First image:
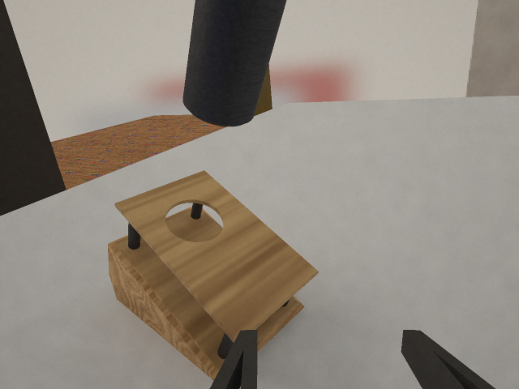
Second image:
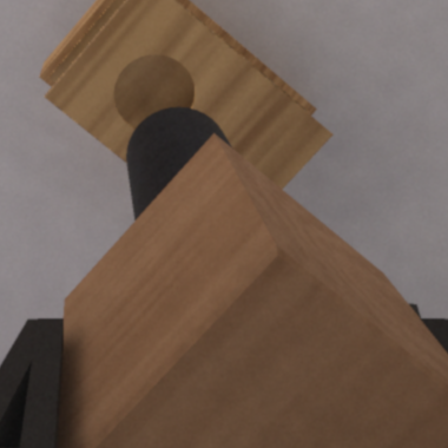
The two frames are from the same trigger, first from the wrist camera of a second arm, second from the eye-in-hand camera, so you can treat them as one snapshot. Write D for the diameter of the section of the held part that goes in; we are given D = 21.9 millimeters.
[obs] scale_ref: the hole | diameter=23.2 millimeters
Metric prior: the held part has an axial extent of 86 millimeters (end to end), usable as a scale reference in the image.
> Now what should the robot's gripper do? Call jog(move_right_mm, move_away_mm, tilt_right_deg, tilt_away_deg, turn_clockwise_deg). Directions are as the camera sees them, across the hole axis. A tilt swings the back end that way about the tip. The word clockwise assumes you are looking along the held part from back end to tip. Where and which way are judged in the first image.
jog(-0.4, 0.2, 0, 0, 0)
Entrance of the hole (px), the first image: [195, 219]
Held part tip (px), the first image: [218, 109]
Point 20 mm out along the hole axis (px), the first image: [202, 181]
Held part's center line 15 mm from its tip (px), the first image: [228, 61]
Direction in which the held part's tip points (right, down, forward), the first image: [-0.26, 0.73, 0.63]
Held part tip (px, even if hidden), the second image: [176, 154]
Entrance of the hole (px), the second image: [154, 94]
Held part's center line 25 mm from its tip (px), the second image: [193, 202]
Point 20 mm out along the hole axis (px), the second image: [161, 114]
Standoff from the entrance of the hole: 49 mm
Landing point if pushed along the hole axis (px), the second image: [156, 95]
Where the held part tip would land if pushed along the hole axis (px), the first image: [196, 220]
